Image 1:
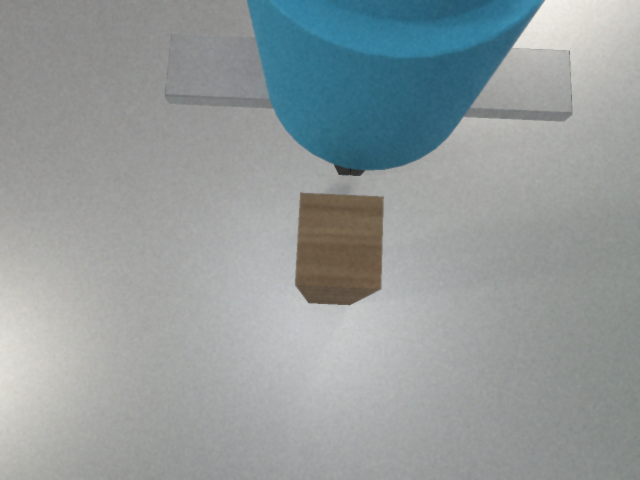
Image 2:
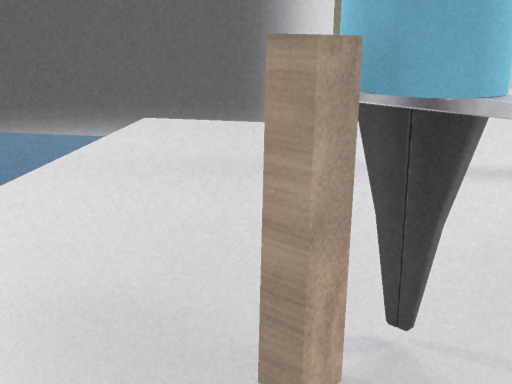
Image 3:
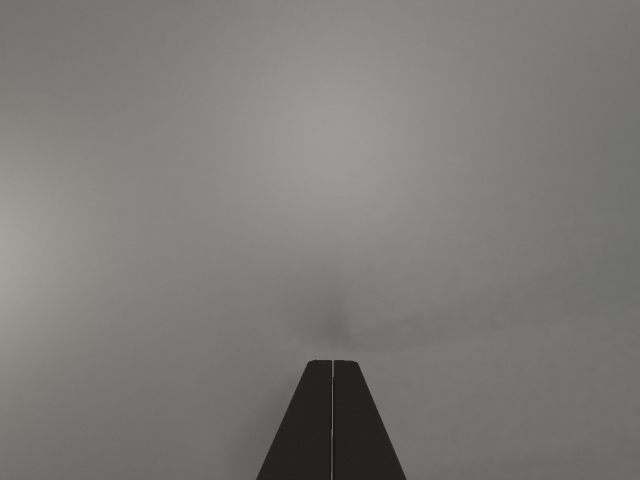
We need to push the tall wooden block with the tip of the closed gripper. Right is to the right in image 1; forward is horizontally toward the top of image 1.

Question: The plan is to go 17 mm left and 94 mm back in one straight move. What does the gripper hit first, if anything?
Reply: The tall wooden block
